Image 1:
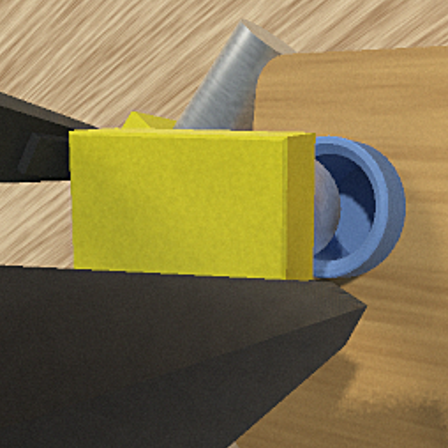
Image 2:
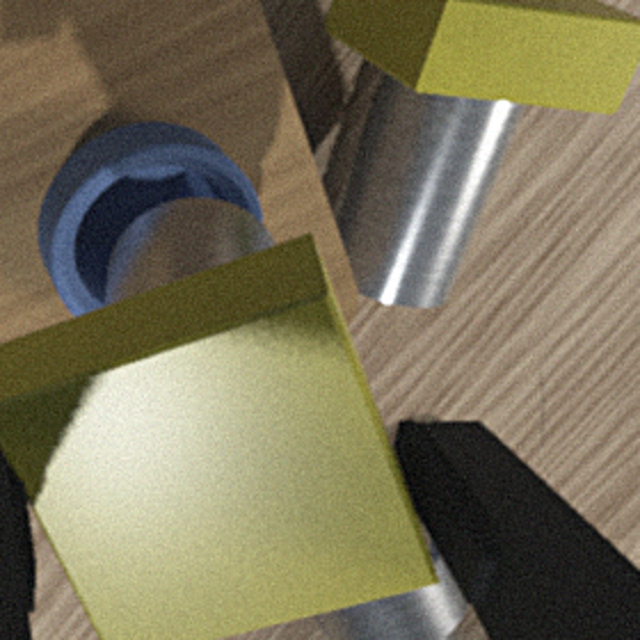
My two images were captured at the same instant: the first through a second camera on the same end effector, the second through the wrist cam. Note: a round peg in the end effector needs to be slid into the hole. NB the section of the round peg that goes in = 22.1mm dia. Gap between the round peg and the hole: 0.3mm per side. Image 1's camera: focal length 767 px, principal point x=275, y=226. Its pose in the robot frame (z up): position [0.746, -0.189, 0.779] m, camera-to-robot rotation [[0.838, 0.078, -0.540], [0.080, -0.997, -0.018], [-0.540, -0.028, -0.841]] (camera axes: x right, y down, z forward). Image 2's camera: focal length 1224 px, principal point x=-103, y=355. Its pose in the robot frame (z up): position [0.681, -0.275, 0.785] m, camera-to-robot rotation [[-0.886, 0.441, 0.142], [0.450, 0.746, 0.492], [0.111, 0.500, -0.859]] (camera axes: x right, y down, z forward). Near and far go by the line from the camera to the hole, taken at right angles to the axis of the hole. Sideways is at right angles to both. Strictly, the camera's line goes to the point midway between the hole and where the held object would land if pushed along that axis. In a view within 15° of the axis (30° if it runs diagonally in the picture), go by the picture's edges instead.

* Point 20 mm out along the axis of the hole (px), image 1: x=270, y=201
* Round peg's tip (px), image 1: x=286, y=206
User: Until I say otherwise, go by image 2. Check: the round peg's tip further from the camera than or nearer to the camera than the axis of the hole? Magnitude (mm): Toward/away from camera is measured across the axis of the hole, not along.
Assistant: 0.3 mm nearer
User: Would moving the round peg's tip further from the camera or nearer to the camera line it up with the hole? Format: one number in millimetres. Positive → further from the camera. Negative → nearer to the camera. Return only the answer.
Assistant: 0.3
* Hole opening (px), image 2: x=158, y=248
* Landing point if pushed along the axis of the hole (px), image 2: x=166, y=240
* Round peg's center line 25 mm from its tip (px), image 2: x=200, y=370
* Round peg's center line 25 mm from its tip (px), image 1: x=240, y=225
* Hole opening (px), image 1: x=322, y=206
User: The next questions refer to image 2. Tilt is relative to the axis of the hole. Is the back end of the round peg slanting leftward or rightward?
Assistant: It slants leftward.
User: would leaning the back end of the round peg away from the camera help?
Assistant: yes
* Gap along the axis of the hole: 11.7 mm
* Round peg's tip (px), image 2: x=194, y=278
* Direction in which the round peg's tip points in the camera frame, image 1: [0.33, -0.15, 0.93]
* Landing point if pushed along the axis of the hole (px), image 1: x=316, y=209
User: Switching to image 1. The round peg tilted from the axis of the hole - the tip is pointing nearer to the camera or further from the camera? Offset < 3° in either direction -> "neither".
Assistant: Further
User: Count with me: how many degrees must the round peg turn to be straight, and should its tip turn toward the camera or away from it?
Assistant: 14.3 degrees, toward the camera.
